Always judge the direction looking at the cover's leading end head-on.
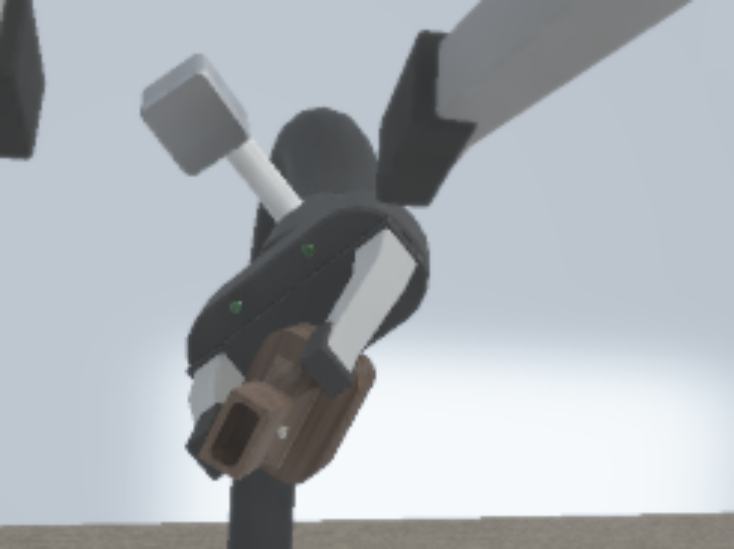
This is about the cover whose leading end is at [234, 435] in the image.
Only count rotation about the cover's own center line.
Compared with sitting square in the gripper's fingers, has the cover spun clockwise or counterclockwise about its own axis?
Counterclockwise
